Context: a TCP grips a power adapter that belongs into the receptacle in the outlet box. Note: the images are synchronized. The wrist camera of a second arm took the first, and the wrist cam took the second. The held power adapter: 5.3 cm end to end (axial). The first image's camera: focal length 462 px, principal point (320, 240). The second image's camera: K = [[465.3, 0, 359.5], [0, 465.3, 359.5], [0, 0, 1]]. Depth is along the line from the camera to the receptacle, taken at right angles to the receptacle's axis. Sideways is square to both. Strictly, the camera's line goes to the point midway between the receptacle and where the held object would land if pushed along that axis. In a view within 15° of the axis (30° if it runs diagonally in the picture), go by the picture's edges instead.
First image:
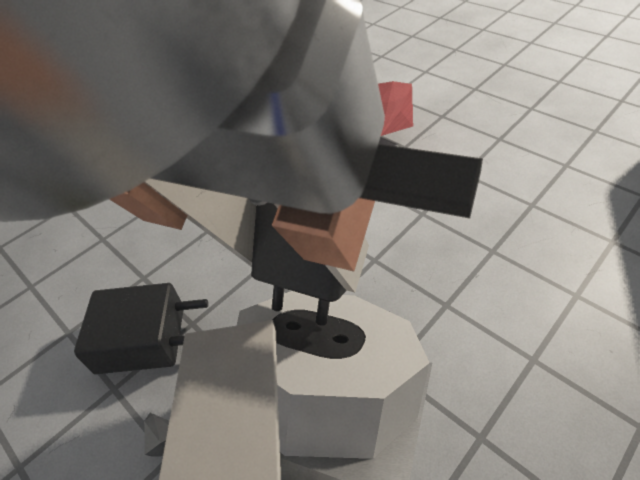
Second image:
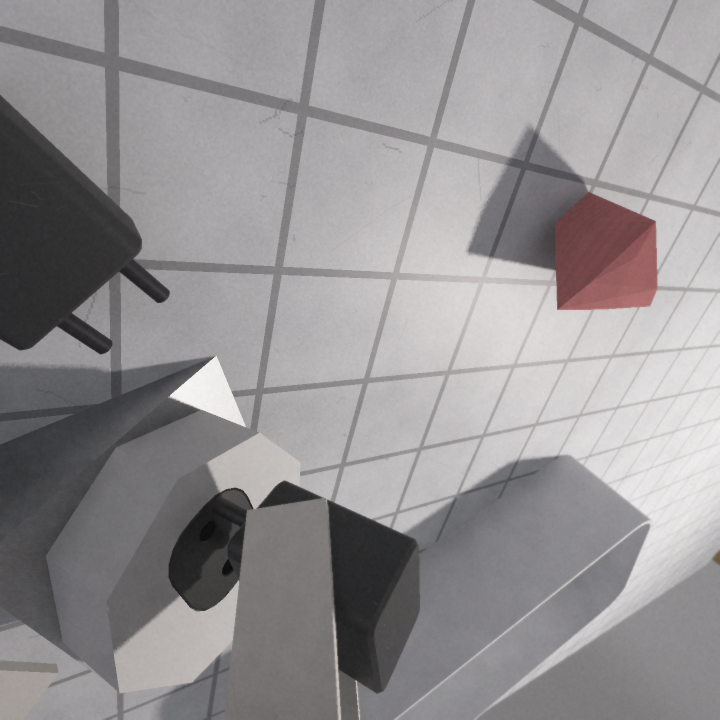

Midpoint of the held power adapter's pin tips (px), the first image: (298, 316)
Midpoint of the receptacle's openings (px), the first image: (316, 332)
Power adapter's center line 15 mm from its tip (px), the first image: (302, 281)
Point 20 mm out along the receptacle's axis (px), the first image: (321, 284)
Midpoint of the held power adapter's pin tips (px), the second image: (225, 524)
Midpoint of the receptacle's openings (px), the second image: (220, 549)
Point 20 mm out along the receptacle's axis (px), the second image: (274, 581)
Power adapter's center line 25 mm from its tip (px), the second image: (298, 564)
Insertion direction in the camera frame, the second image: [-0.86, -0.23, 0.46]
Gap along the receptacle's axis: 2 mm
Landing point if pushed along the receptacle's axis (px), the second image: (219, 521)
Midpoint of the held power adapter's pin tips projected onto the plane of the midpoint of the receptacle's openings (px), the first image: (298, 321)

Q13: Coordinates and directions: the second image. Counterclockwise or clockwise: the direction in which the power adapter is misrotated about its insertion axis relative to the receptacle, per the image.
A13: clockwise

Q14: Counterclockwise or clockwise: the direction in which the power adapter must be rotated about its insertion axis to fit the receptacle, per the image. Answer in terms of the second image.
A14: counterclockwise

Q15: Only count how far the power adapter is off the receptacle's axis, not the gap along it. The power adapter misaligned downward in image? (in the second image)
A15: No

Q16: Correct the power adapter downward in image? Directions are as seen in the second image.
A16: Yes

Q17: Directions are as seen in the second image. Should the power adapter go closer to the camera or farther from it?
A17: Farther

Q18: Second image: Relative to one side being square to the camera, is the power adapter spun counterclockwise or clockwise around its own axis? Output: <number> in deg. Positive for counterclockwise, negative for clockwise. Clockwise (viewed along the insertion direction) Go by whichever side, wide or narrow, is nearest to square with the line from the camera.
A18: -21

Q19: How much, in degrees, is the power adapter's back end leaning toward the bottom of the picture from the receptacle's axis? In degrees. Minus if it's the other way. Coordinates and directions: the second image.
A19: 0
